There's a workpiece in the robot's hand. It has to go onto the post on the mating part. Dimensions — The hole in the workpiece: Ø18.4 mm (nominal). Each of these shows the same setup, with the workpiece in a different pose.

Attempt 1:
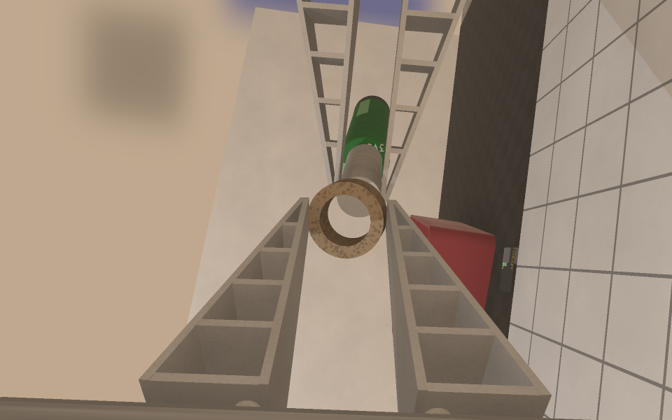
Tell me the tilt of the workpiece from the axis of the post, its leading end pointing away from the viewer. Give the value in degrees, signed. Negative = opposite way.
13
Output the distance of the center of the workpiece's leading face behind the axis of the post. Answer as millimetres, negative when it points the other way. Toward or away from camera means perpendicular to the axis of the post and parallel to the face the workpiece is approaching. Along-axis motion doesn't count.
3.6
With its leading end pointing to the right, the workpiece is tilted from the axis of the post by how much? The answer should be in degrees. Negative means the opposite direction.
9
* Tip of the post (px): [358, 197]
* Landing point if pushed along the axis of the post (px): [353, 205]

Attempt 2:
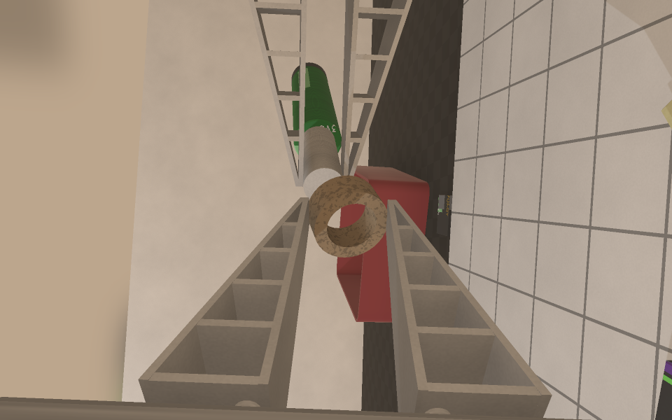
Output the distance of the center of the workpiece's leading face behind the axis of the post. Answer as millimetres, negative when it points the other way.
-1.9
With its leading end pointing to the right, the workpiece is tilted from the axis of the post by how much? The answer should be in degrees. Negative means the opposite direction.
-10
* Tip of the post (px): [324, 186]
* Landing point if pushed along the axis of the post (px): [337, 180]

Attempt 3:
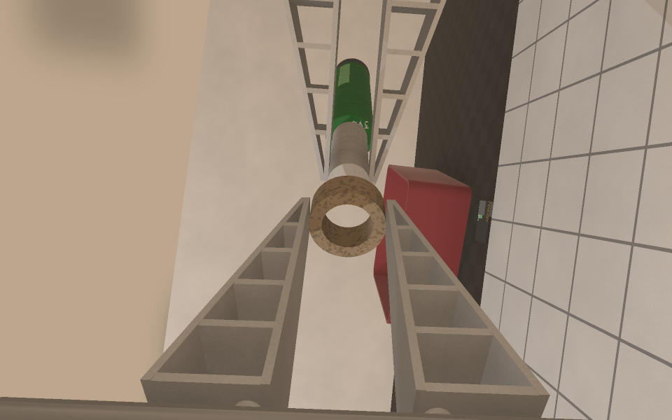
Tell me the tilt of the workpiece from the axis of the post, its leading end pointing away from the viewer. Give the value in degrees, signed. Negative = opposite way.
0
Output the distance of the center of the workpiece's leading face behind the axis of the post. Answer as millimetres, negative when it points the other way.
0.0
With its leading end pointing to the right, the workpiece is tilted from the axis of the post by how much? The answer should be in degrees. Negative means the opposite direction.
0
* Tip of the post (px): [348, 182]
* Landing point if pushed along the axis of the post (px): [348, 182]

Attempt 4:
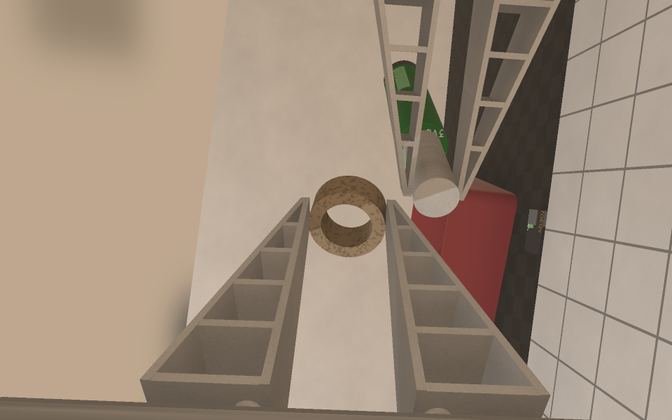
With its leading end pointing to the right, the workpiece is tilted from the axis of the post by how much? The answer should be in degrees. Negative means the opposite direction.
5
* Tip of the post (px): [436, 198]
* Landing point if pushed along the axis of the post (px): [349, 204]

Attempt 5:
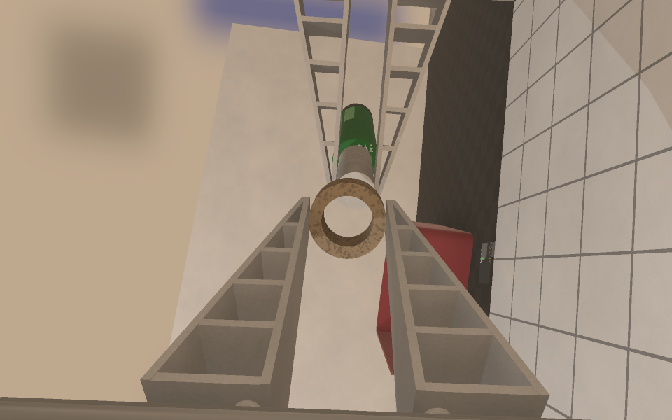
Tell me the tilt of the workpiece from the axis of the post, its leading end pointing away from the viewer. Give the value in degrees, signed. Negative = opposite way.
10
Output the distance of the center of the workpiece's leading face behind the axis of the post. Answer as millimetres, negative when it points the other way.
-0.9
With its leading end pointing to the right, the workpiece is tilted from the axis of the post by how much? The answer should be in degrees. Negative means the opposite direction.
0
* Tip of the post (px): [355, 191]
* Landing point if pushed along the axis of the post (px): [349, 188]

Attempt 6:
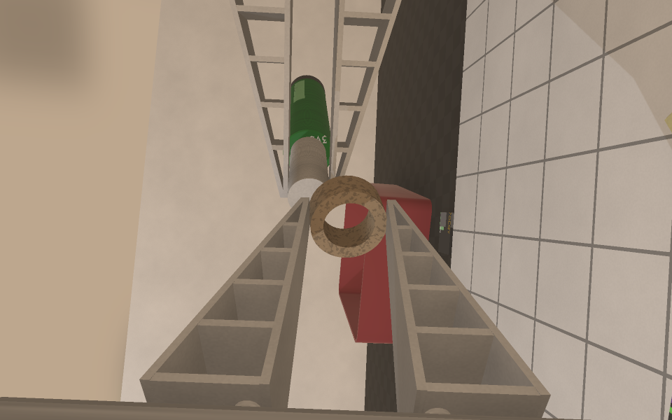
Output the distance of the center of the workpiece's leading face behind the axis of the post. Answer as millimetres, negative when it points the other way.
-0.7
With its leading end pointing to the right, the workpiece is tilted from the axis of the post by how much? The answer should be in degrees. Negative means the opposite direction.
-2
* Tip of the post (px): [309, 197]
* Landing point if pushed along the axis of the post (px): [342, 193]

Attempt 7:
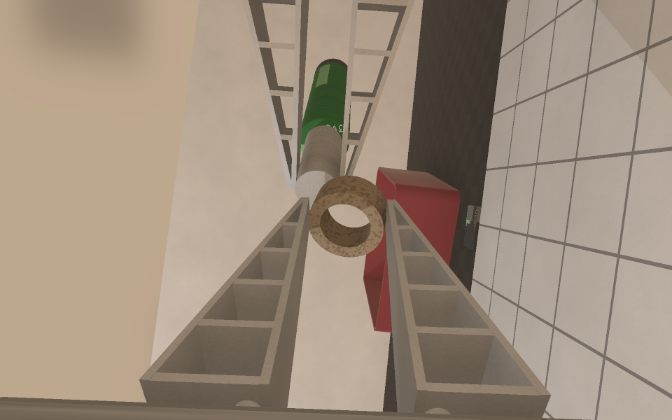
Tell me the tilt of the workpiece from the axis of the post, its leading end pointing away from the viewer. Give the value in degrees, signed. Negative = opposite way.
-1
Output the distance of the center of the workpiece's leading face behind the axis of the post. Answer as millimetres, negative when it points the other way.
1.8
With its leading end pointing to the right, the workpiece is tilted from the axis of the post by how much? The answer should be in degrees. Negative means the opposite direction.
9
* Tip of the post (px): [316, 190]
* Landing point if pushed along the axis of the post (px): [351, 197]
